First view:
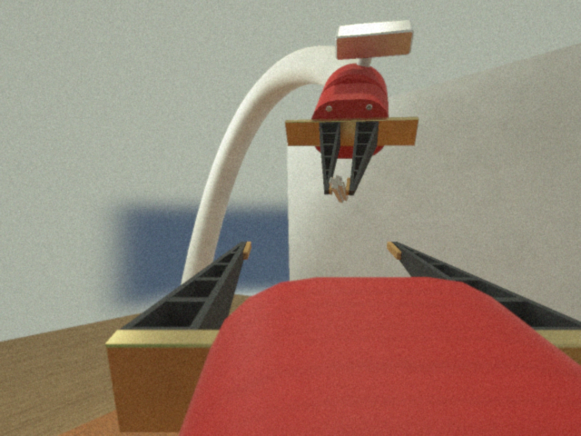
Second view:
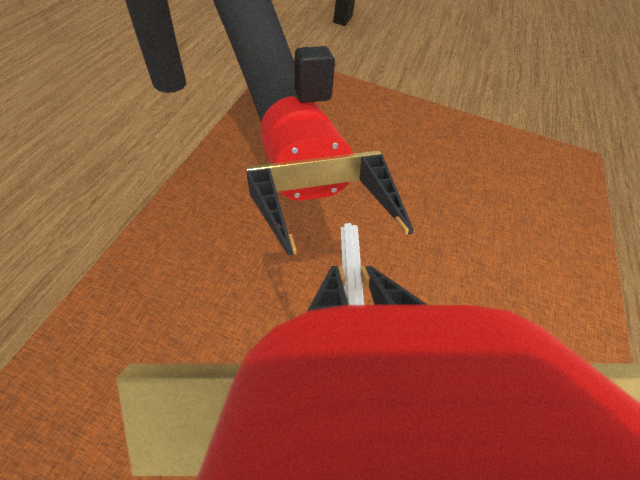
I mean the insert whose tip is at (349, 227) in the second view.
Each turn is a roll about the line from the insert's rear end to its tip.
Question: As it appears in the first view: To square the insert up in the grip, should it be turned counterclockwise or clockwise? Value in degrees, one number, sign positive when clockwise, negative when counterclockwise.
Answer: -17

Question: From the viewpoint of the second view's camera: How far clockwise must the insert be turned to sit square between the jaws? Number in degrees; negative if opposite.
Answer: 17

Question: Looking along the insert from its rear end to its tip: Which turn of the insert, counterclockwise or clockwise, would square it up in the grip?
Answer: Clockwise
